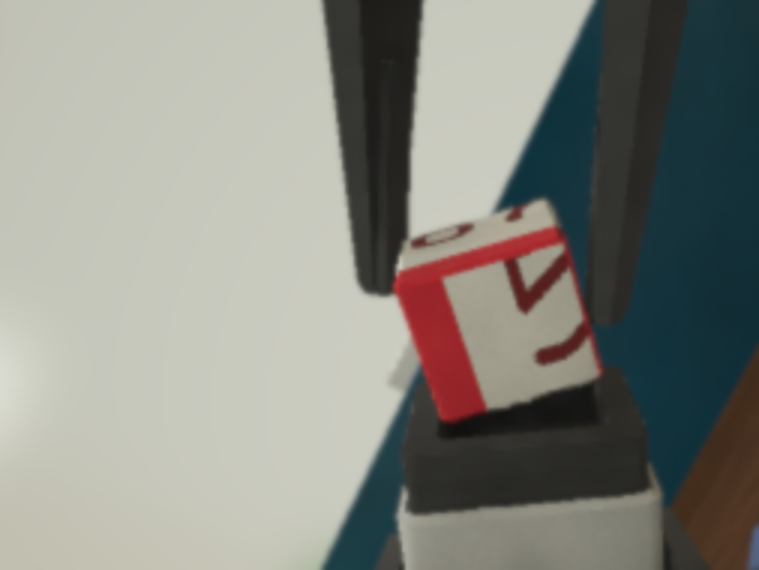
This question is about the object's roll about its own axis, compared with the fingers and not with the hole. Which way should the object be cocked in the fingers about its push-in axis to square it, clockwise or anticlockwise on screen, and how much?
clockwise, 27°
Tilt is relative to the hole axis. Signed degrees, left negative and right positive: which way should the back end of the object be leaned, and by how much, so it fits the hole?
+12°
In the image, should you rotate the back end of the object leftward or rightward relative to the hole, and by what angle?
Rightward, 12°
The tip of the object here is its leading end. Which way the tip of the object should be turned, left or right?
It should be turned to the left.
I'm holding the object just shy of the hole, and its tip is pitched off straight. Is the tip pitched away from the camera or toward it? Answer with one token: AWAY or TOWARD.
AWAY
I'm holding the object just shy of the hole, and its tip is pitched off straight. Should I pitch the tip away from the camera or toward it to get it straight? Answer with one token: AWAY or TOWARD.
TOWARD
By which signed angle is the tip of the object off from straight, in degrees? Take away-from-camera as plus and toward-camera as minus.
+6°
